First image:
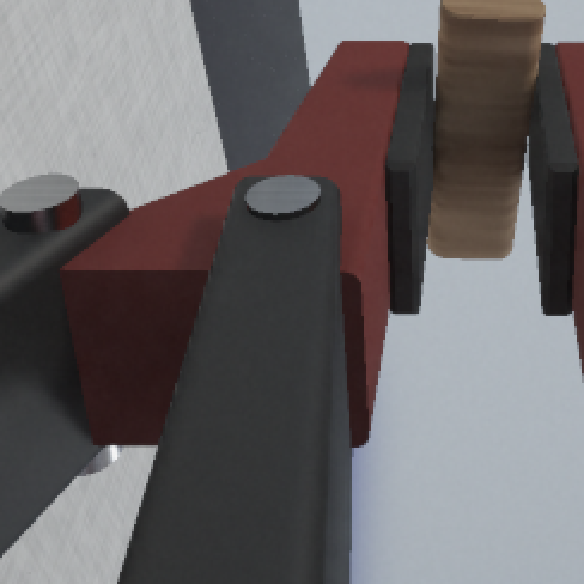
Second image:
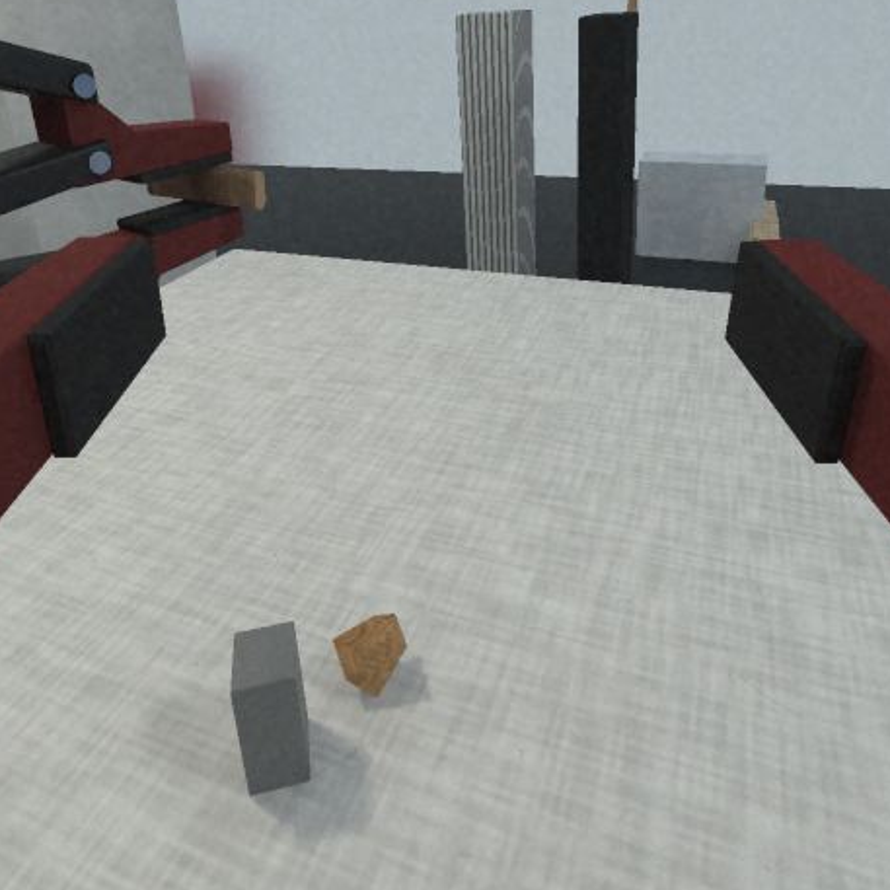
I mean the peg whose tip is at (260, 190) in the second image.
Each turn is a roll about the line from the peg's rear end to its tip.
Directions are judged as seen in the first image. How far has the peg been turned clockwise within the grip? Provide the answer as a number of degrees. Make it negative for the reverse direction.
-1
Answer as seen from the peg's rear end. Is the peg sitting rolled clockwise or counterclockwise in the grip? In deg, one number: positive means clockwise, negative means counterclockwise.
-1
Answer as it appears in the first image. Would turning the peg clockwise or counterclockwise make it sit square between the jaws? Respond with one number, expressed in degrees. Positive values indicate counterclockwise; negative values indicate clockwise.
-1
